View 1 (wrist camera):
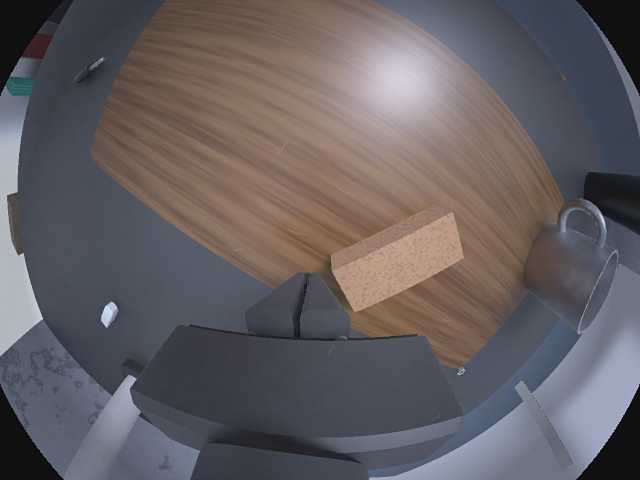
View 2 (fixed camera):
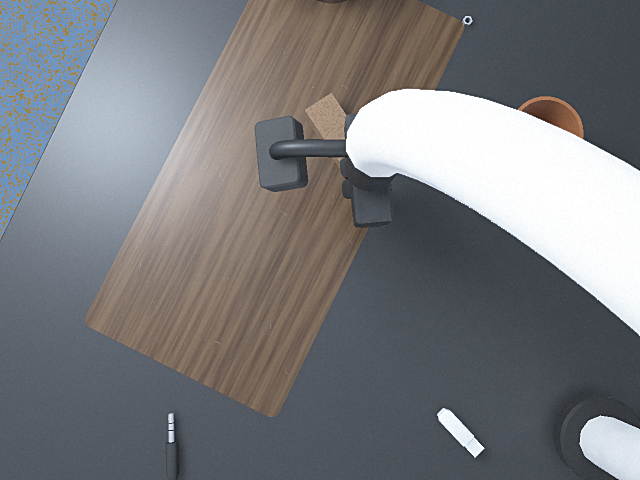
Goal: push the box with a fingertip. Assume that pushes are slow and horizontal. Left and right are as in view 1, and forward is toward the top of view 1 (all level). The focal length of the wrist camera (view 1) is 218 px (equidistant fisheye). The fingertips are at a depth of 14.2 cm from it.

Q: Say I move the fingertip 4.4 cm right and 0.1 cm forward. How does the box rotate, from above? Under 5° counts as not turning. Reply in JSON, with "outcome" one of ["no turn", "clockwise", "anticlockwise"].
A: {"outcome": "anticlockwise"}
